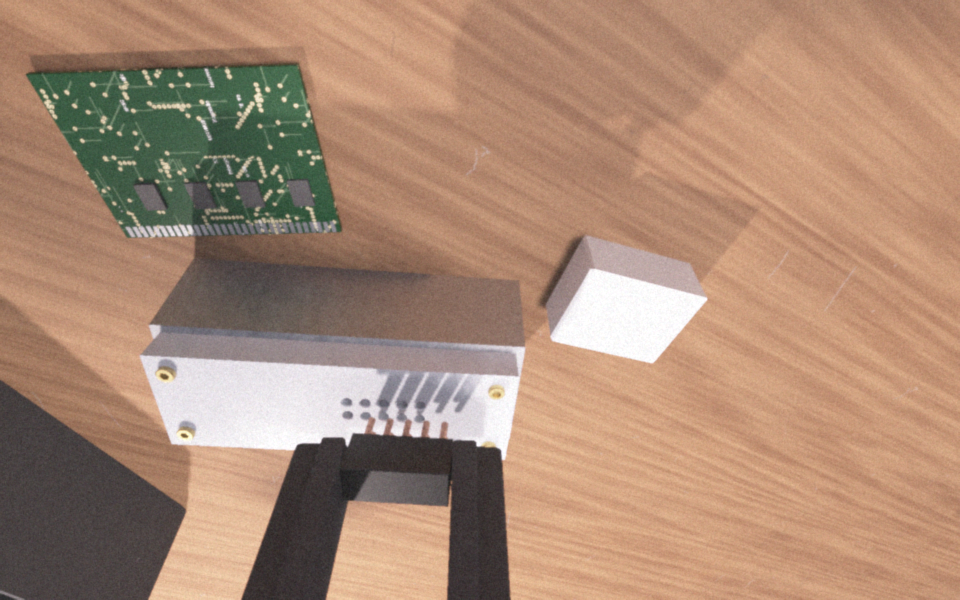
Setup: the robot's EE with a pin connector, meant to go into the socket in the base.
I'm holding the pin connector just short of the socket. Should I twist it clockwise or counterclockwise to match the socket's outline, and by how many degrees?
Clockwise, 2.3 degrees.
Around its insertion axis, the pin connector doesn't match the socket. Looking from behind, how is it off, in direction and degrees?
Counter-clockwise by 2.3°
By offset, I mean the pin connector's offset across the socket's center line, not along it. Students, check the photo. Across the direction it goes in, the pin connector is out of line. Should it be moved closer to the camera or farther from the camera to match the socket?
Closer
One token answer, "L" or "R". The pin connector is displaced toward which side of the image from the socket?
R
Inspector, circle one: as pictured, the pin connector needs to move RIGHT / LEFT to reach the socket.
Left
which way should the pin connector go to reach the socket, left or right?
left
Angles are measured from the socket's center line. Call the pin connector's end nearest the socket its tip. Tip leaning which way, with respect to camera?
Away from the camera.
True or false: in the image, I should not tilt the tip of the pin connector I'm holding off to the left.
False
